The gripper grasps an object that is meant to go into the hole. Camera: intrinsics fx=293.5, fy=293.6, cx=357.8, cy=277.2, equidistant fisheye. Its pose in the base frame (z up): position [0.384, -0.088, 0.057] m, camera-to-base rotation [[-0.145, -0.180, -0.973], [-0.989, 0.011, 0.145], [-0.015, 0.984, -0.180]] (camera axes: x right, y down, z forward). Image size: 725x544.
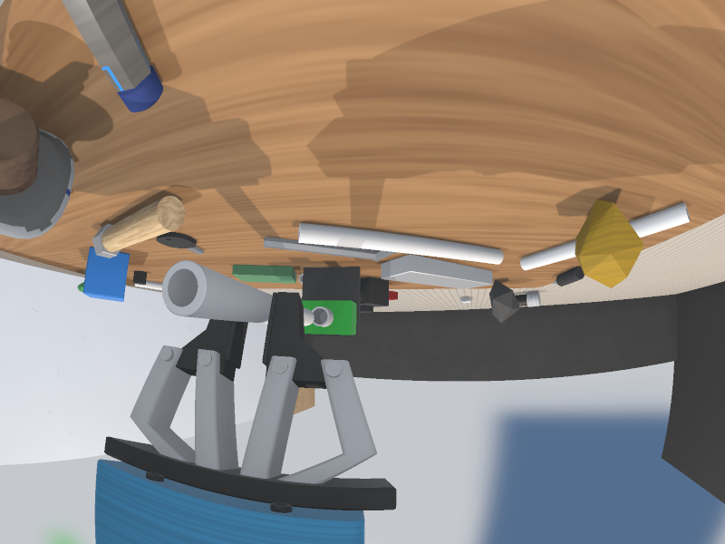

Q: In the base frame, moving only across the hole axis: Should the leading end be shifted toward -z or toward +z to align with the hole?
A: -z
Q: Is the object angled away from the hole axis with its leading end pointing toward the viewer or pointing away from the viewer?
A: Away
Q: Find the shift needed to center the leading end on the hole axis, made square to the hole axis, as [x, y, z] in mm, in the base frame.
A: [0.0, -0.1, -2.4]
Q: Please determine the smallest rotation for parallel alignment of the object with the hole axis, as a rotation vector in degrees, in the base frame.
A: [0, 1, 9]
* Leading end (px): (305, 317)
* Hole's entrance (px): (319, 316)
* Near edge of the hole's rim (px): (327, 317)
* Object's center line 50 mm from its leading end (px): (288, 313)
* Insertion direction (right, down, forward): [0.14, 0.18, 0.97]
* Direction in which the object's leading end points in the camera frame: [0.00, 0.17, 0.99]
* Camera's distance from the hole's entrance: 22.1 cm
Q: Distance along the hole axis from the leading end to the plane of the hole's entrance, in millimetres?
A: Hard to tell at this size: about 18 to 42 mm. A closer look would settle it.
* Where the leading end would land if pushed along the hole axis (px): (319, 319)
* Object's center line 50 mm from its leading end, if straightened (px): (273, 312)
